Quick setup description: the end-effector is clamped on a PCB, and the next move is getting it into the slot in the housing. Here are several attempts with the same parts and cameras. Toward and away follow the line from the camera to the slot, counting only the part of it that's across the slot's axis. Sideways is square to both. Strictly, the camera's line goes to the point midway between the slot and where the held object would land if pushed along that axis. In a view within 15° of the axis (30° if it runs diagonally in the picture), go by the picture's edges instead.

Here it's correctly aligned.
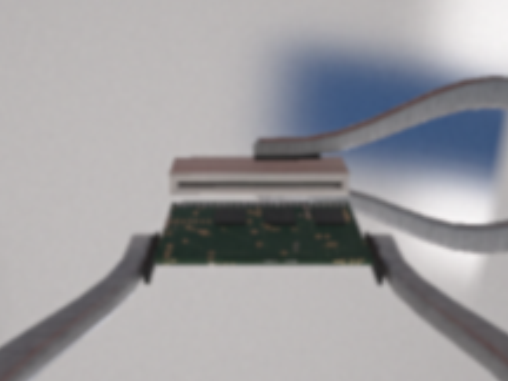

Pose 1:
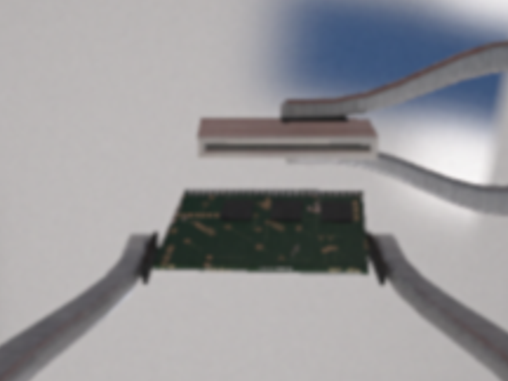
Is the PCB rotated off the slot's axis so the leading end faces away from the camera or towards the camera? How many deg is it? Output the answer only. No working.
1.9° towards
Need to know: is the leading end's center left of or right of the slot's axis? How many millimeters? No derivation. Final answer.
6.5 mm left
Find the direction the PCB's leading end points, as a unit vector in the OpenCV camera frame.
[0.19, -0.46, 0.87]
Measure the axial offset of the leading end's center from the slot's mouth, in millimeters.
23.9

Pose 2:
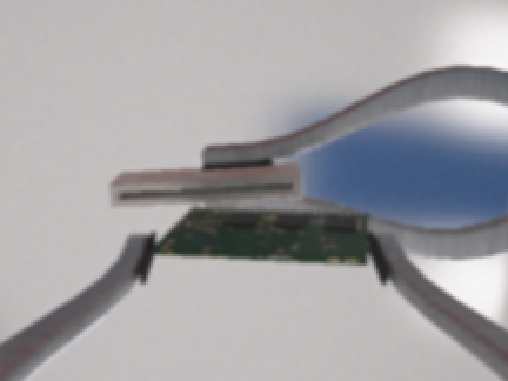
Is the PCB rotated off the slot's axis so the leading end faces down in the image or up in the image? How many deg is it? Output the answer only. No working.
1.2° up
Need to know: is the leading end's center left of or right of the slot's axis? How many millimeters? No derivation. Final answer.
23.1 mm right
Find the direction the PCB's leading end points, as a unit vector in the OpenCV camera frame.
[0.24, -0.27, 0.93]
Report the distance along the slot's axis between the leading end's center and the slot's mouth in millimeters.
Can't tell exactly from nearly end-on: probably 0 to 15 mm. A look from the side would help.

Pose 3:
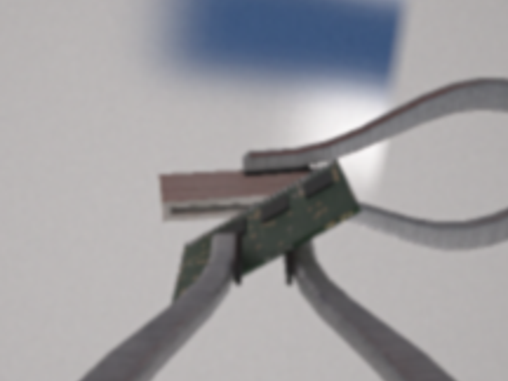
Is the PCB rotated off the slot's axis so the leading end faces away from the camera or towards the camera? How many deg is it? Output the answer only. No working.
9.2° away
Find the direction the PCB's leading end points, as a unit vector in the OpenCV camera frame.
[0.09, -0.34, 0.94]
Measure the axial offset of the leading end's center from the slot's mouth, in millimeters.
9.3

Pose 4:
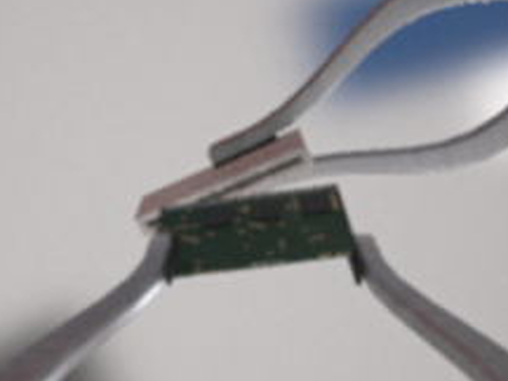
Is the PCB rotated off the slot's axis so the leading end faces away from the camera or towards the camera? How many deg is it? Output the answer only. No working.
2.1° towards
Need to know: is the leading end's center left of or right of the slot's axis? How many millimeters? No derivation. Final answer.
8.1 mm right
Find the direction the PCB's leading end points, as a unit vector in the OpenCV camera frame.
[0.08, -0.41, 0.91]
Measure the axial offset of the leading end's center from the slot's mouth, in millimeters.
12.0

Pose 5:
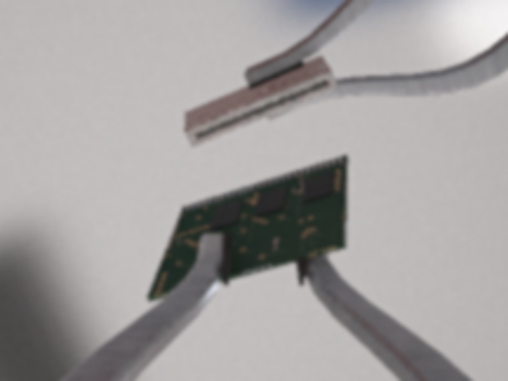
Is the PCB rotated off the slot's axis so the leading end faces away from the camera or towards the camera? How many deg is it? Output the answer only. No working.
1.9° towards
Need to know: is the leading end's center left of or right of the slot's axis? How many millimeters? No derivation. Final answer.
4.8 mm left
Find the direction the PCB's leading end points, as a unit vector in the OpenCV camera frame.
[0.20, -0.54, 0.82]
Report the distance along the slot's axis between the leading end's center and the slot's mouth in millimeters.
Can't tell exactly at this size: probably 46 to 74 mm. A closer look would settle it.

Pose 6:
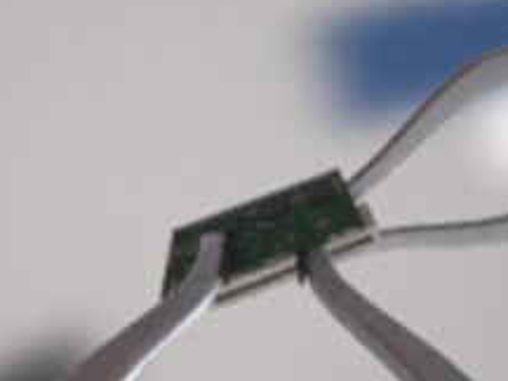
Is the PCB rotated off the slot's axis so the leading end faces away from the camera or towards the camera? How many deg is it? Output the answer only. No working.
2.1° towards
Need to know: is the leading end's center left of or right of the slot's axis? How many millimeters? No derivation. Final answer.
9.5 mm left
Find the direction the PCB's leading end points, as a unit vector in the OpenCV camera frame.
[0.06, -0.37, 0.93]
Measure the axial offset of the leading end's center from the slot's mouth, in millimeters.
0.5

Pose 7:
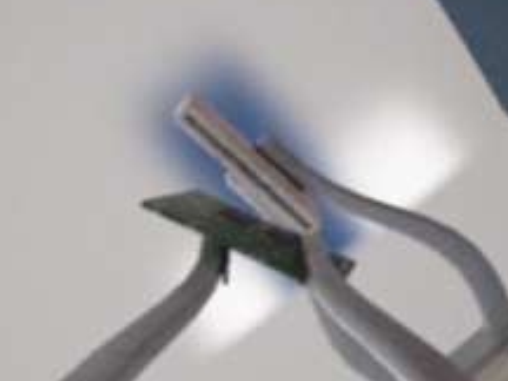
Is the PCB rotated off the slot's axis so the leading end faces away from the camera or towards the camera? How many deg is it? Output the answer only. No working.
13.6° away
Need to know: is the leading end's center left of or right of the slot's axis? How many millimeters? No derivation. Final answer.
7.3 mm right
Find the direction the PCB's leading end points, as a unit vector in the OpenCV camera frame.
[0.33, -0.12, 0.93]
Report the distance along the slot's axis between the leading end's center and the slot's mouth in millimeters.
Can't tell exactly at this size: probably 4 to 28 mm. A closer look would settle it.
